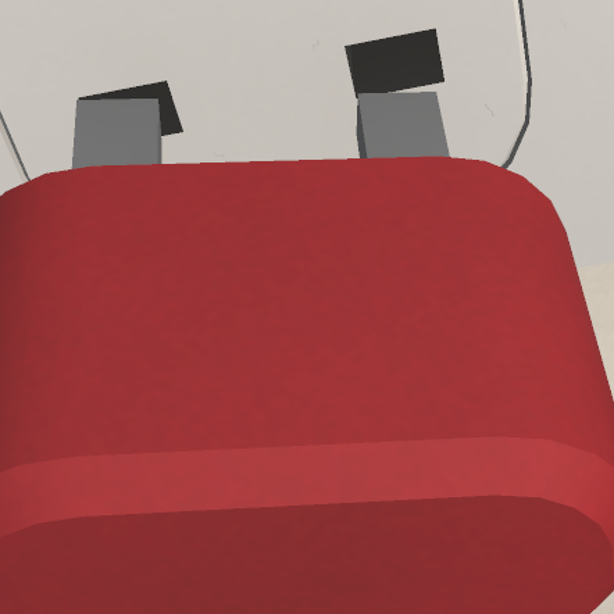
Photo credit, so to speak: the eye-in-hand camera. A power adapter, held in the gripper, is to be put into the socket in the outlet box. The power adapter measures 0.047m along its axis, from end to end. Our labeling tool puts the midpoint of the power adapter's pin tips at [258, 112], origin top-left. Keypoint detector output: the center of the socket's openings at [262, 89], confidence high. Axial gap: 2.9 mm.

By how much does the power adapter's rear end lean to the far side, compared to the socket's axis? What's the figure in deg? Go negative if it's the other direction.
+2

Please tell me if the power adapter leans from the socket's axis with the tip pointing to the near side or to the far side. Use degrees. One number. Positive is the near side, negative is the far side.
+2

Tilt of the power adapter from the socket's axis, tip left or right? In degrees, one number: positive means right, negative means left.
-1

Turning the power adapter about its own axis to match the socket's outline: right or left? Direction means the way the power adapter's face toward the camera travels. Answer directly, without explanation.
Left

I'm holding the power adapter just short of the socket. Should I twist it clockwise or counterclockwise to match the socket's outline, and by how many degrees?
Counterclockwise, 12 degrees.
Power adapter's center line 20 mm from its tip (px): [270, 281]
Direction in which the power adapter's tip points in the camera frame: [-0.10, -0.72, 0.68]
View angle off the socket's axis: 33°
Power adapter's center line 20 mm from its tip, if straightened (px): [264, 274]
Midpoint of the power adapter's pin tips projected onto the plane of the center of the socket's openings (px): [258, 92]
